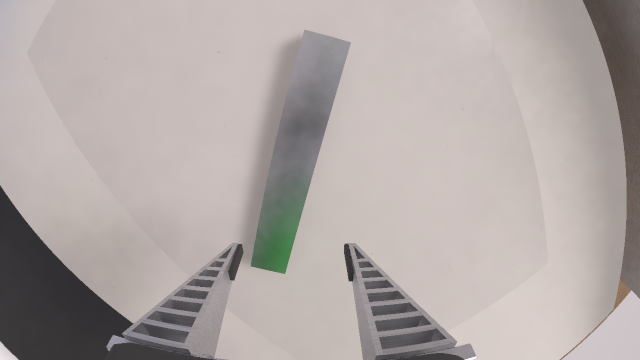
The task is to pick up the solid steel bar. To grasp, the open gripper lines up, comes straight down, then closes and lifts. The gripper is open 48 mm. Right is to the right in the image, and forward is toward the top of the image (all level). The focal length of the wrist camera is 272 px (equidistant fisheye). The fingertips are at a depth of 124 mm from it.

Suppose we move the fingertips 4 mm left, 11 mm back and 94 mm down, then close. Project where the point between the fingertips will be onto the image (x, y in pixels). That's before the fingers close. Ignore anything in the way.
(294, 187)

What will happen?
The fingers miss it, and close on air.

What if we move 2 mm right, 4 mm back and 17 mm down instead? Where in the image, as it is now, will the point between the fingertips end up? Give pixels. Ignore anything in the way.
(299, 234)

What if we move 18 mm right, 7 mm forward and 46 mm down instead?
(326, 193)
